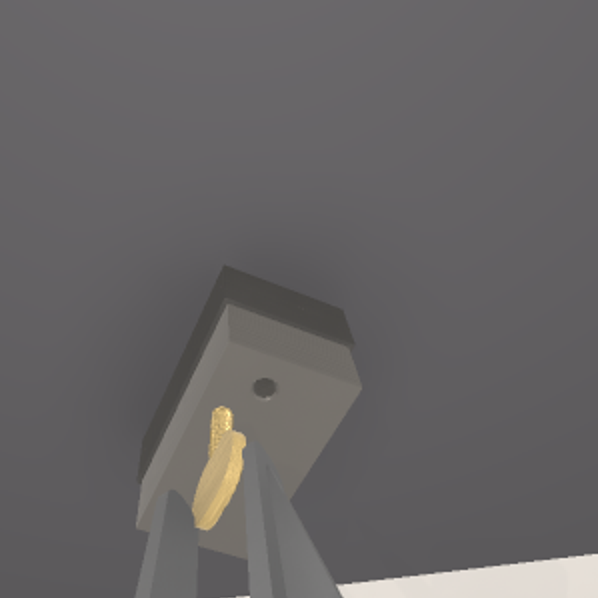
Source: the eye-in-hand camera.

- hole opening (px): [264, 389]
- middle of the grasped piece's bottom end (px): [222, 414]
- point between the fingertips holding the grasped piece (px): [219, 480]
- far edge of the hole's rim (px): [265, 399]
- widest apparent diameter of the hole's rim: 24 px
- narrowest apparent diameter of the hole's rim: 19 px
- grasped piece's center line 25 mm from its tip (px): [217, 494]
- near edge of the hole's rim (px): [264, 379]
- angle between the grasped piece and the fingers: 16.7 degrees
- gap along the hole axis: 10.3 mm
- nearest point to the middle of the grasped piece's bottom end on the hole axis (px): [267, 415]
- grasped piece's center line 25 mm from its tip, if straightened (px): [223, 493]
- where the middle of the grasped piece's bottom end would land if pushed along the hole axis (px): [221, 388]
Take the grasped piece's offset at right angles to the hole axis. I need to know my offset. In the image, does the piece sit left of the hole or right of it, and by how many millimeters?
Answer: Left of it, 10.5 mm
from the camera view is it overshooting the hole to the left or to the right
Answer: to the left
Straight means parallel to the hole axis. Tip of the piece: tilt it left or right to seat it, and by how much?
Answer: Left by 3.0°
